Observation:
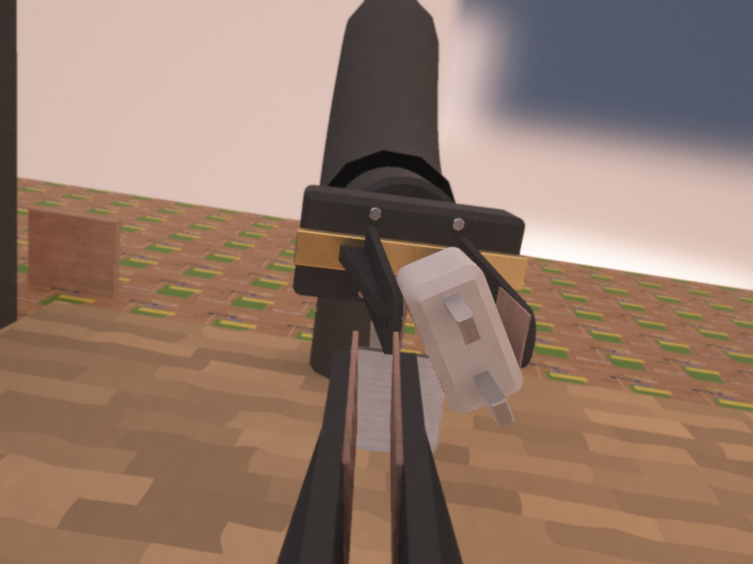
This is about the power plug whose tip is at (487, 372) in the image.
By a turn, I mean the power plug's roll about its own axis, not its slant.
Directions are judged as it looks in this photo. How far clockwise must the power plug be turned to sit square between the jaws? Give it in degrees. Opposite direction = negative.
+30

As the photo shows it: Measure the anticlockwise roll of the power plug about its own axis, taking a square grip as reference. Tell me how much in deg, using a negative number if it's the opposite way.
+30

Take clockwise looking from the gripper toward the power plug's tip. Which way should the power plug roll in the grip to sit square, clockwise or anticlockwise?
Anticlockwise

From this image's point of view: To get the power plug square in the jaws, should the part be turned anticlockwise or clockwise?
Clockwise
